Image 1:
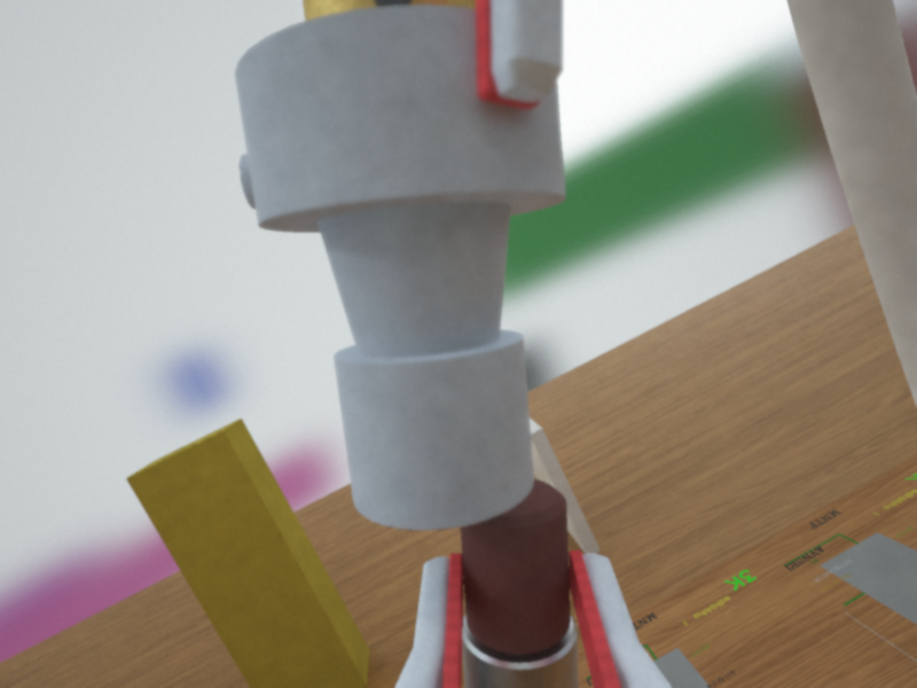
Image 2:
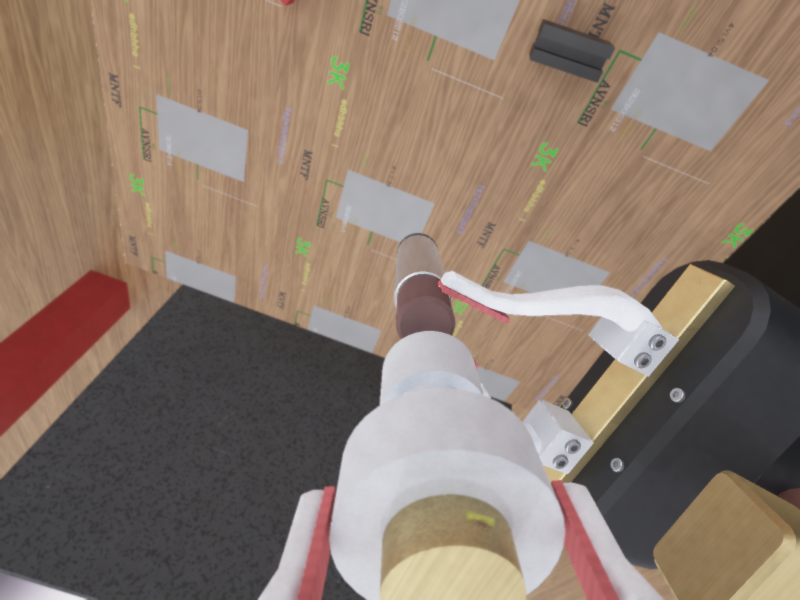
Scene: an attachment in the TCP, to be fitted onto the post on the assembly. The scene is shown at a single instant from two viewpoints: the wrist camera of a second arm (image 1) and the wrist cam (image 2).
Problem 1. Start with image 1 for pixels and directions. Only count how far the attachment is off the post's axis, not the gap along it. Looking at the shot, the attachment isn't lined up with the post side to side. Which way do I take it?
Right

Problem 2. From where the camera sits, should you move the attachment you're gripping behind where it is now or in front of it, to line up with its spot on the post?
Behind

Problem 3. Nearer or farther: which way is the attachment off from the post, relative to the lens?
Nearer
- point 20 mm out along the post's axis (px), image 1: (506, 380)
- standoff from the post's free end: 5.3 mm
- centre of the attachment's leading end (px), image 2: (428, 371)
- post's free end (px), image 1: (511, 494)

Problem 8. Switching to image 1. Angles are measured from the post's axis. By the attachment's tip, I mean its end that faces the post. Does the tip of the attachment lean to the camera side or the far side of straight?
It leans to the far side, by 2°.

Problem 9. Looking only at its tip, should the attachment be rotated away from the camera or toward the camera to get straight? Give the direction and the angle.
Toward the camera, 2°
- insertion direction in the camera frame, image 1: [0.06, 0.99, 0.13]
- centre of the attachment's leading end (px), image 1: (444, 484)
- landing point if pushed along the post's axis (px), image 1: (446, 516)
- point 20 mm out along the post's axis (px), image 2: (429, 355)
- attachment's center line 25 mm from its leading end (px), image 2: (434, 424)
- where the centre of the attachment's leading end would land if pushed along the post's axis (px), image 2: (427, 363)
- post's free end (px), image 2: (425, 325)
